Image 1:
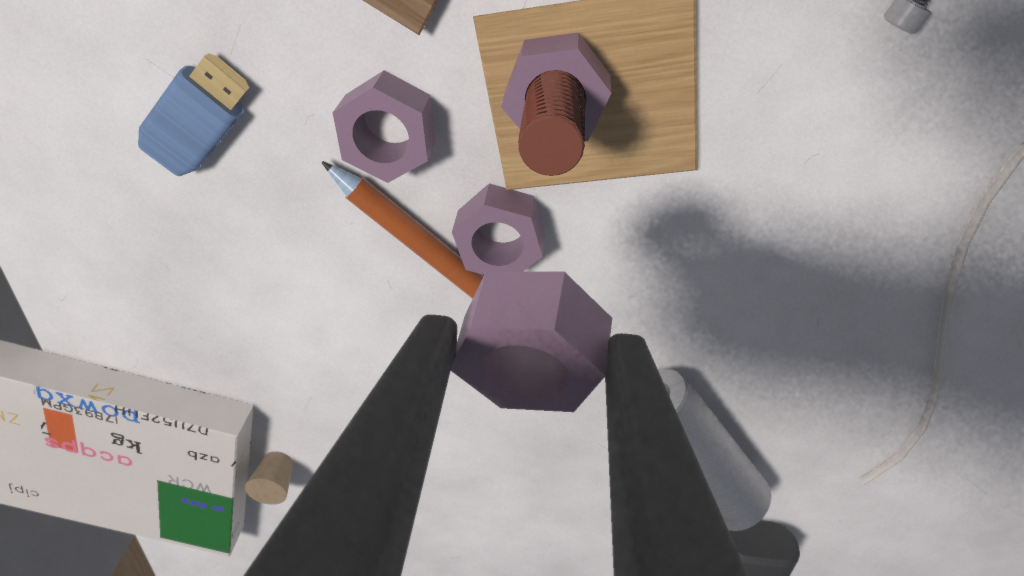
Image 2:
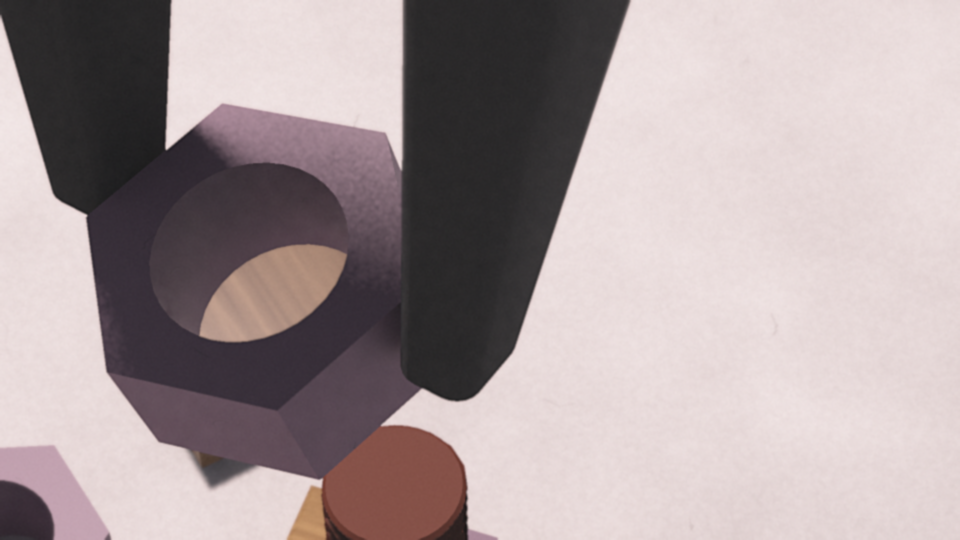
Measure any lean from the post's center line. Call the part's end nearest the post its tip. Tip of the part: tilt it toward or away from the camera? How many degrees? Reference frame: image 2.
Toward, 7°
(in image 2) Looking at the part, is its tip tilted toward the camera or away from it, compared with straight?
away
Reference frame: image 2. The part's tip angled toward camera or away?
away
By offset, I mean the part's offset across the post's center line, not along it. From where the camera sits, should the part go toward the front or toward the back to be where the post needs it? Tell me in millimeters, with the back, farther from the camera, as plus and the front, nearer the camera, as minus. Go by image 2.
+11 mm
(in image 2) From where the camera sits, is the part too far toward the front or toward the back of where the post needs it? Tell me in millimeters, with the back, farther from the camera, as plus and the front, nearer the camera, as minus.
-11 mm
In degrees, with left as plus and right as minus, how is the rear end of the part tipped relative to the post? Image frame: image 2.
+11°
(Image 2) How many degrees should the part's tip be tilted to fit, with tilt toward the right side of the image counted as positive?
-11°
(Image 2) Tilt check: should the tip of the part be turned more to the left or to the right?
left
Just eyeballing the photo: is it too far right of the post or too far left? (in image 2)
It's too far left.
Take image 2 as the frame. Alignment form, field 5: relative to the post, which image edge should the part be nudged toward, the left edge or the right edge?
Right edge
